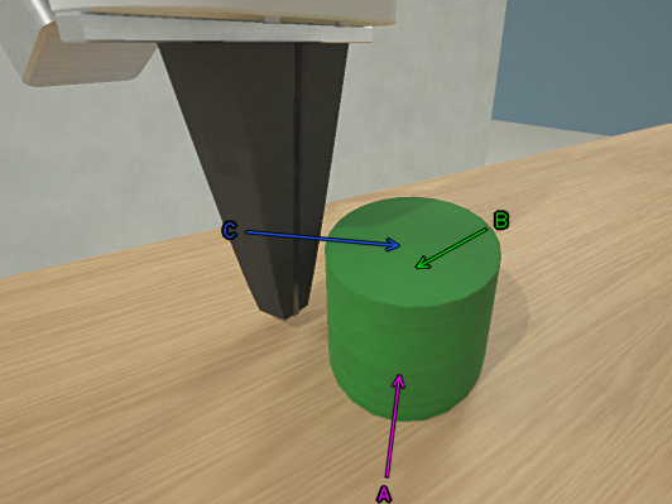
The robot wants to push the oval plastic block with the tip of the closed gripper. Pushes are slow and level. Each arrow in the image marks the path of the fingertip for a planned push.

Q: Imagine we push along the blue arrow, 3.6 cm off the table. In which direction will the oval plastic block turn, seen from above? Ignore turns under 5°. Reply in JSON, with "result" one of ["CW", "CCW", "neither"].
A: {"result": "CW"}
